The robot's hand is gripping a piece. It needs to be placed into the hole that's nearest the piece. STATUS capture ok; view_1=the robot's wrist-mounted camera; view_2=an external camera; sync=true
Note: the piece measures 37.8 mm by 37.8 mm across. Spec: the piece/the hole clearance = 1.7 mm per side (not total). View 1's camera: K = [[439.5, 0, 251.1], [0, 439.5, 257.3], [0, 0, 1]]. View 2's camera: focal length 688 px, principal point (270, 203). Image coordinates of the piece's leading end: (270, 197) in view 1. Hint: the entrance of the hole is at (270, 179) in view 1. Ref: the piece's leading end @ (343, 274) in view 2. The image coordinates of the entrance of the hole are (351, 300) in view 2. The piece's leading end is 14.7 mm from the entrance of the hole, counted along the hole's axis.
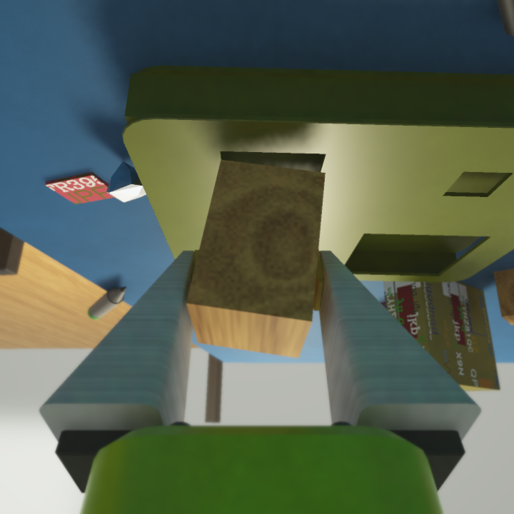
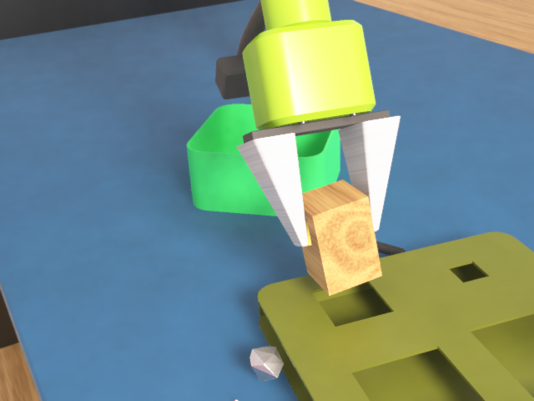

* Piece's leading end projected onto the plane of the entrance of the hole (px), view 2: (343, 292)
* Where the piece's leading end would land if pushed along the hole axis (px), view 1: (270, 165)
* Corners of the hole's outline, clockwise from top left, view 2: (310, 291), (365, 277), (393, 311), (335, 326)
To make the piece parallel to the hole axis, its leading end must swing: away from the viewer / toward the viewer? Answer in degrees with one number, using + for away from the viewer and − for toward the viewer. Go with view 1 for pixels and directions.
-9
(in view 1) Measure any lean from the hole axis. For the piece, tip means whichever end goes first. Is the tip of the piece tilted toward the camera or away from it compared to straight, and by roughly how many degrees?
Away from the camera, 9°
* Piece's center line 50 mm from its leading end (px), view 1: (251, 314)
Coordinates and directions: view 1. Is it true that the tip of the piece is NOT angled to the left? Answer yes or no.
yes
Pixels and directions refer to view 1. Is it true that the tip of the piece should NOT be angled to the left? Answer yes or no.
no
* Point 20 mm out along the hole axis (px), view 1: (270, 221)
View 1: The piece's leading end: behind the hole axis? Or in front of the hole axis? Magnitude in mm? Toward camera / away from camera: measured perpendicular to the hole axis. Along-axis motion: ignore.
In front, 11.1 mm
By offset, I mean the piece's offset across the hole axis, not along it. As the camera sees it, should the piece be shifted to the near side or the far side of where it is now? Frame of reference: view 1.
the far side
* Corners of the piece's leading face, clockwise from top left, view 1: (220, 159), (325, 172), (311, 229), (225, 218)
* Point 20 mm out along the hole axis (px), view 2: (351, 276)
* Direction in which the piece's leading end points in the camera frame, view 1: [0.15, -0.86, 0.48]
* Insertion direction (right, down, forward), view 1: [0.02, -0.94, 0.35]
